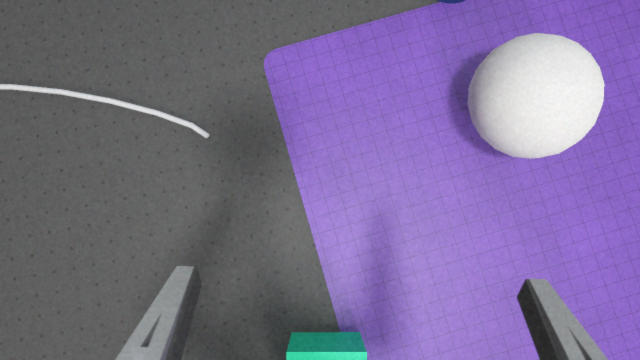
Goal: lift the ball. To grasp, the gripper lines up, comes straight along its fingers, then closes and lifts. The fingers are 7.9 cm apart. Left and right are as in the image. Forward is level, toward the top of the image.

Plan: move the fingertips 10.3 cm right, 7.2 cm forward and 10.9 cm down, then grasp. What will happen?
It's held firmly, and lifts cleanly.

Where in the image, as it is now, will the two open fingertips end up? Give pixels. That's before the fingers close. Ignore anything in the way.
(467, 105) and (624, 110)

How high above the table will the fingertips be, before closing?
3.6 cm

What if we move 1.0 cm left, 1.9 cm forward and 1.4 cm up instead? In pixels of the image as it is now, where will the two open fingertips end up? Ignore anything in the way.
(138, 194) and (500, 206)

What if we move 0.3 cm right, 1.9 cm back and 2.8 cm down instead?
(233, 328) and (492, 338)

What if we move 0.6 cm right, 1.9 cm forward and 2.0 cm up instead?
(203, 196) and (587, 209)
